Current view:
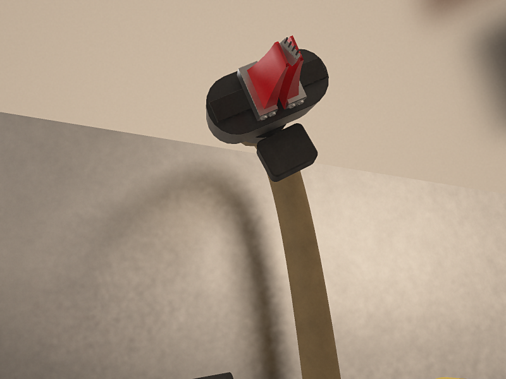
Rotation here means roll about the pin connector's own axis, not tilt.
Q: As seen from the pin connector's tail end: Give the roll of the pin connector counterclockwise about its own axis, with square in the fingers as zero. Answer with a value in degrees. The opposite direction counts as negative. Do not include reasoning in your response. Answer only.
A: -21

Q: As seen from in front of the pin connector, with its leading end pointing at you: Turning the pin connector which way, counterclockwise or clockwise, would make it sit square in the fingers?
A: Clockwise
